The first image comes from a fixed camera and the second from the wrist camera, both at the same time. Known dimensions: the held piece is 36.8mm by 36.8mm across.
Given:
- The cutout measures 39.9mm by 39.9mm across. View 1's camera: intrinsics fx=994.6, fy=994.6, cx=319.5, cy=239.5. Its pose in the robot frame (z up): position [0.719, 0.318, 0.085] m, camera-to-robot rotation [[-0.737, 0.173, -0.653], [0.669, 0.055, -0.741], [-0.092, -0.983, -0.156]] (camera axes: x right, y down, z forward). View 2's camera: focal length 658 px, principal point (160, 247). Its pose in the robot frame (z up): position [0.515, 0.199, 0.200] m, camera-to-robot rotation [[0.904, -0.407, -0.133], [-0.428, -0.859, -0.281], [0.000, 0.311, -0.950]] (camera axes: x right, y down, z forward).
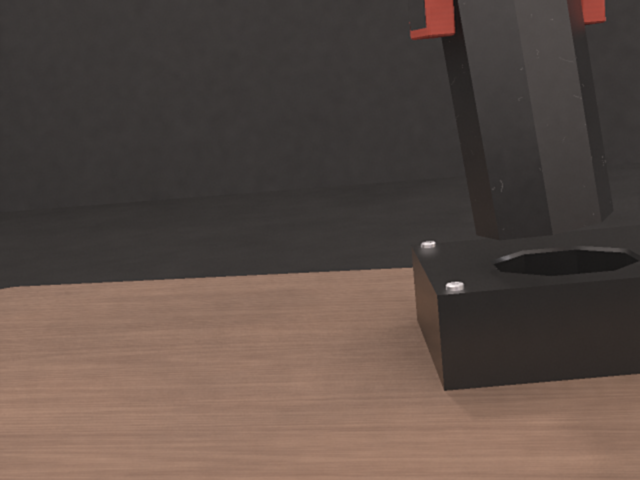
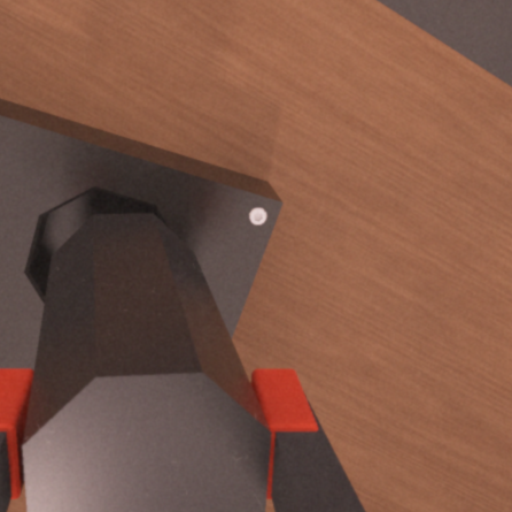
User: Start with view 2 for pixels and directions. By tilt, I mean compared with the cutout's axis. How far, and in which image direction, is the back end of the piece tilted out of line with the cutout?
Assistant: 6° to the right
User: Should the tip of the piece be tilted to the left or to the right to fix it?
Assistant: The tip should be tilted to the right.
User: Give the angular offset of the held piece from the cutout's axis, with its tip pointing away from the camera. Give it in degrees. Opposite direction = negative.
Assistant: -1
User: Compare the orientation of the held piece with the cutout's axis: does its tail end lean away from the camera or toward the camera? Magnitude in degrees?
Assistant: away, 1 degree
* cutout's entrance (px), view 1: (565, 259)
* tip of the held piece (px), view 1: (544, 223)
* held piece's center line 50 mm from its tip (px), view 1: (515, 52)
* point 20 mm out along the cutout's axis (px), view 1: (561, 192)
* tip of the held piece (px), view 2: (123, 281)
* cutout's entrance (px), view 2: (104, 265)
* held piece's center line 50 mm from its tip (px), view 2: (136, 382)
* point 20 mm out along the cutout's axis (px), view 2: (97, 292)
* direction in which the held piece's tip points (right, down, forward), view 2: [-0.10, -0.34, 0.94]
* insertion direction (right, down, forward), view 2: [0.00, -0.31, 0.95]
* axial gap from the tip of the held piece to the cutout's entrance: 11.7 mm
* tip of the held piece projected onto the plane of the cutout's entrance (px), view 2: (126, 265)
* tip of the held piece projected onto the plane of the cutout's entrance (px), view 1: (546, 262)
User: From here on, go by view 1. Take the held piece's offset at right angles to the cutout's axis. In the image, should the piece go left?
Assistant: No
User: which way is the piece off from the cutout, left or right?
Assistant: left
